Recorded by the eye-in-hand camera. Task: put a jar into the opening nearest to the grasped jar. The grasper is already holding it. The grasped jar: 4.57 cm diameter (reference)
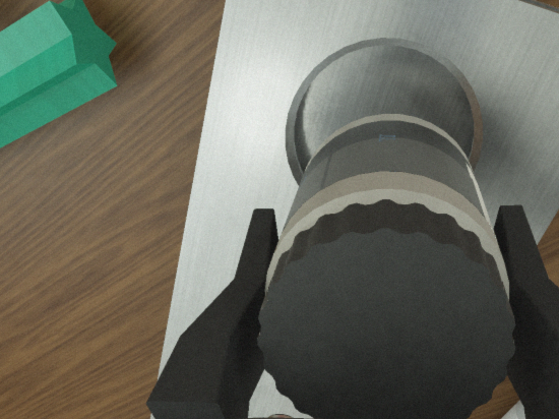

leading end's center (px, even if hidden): (385, 200)
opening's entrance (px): (380, 143)
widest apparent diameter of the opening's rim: 184 px
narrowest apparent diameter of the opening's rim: 176 px
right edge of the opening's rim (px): (472, 149)
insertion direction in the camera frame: [0.17, -0.57, 0.80]
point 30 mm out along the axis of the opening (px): (374, 188)
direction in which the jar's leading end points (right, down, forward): [0.15, -0.53, 0.84]
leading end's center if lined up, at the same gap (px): (379, 156)
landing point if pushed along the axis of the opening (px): (387, 186)
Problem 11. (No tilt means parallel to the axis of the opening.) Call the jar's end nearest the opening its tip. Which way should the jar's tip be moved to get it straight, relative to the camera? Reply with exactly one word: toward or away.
toward
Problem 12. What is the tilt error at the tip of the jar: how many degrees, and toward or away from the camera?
3° away from the camera
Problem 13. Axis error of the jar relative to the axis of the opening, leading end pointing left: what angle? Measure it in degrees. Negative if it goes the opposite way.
1
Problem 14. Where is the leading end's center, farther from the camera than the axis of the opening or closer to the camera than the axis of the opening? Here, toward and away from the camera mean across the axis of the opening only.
farther
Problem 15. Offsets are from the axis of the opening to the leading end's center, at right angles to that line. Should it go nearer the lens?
Yes
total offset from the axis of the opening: 1.22 cm
